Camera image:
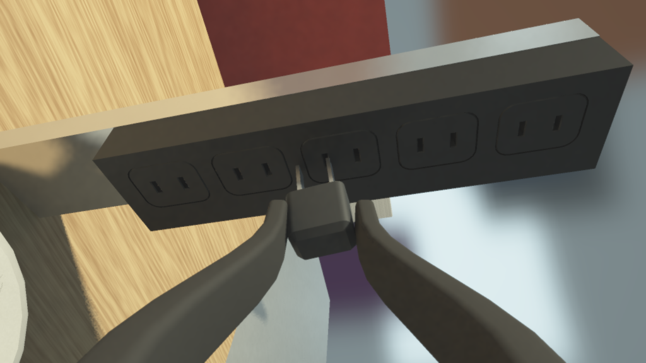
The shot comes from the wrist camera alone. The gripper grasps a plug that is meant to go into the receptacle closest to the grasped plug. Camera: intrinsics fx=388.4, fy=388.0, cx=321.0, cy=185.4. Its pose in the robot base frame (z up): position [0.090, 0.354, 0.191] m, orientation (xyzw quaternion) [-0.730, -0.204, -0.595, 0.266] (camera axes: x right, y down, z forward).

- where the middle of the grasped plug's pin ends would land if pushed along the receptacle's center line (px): (314, 164)
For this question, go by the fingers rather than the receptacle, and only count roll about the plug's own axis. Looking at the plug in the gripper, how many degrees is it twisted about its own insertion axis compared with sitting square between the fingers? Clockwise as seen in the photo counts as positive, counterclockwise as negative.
-14°
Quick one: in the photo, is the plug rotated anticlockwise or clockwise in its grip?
It's rotated anticlockwise in its grip.
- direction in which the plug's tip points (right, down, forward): [-0.10, -0.72, 0.69]
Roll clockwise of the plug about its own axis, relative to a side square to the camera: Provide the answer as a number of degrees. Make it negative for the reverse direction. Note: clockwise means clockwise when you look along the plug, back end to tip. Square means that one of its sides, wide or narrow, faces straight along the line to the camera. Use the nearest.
-9
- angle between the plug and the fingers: 25 deg
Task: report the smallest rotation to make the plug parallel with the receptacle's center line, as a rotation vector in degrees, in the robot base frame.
[5, -1, -3]
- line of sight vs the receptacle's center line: 40 deg
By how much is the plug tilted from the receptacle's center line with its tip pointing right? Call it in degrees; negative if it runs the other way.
-6
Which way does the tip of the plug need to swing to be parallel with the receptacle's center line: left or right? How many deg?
right, 6 deg
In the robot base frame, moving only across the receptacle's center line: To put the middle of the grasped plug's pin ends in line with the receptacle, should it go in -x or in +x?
-x
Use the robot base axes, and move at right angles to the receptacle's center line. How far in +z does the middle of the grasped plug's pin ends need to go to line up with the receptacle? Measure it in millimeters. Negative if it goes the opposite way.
11.7
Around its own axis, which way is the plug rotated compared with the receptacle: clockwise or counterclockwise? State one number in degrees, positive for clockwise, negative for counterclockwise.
-2
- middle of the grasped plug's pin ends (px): (314, 166)
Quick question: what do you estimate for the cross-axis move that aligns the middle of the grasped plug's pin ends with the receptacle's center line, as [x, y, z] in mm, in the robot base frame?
[-1.2, 0.1, 11.7]
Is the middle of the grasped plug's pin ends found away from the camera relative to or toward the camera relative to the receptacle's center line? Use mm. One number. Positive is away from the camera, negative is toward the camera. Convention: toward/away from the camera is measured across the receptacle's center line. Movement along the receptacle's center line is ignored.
3.5
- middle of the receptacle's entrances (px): (341, 158)
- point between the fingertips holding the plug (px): (321, 216)
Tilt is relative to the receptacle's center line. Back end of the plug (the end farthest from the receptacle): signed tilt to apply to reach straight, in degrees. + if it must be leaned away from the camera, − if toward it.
-2°
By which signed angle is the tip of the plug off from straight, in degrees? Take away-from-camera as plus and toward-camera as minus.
-2°
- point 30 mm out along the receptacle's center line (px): (344, 213)
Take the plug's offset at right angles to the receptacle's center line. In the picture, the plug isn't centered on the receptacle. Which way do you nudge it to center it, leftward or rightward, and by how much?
Rightward, 11.3 mm
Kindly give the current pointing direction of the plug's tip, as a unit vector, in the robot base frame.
[0.06, 0.99, -0.09]
